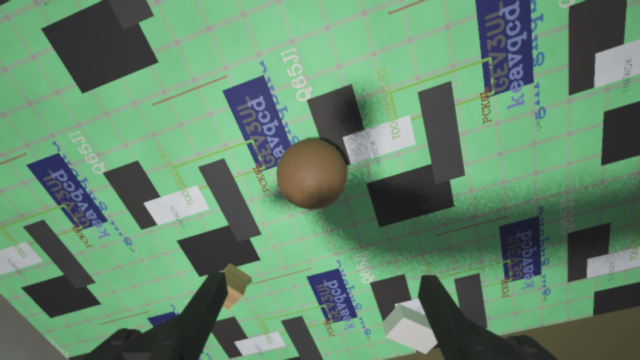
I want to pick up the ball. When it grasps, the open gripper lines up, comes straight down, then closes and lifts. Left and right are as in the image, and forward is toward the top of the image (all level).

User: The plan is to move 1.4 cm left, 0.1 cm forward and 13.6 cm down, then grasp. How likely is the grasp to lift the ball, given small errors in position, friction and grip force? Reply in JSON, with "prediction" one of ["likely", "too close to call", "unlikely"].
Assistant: {"prediction": "likely"}
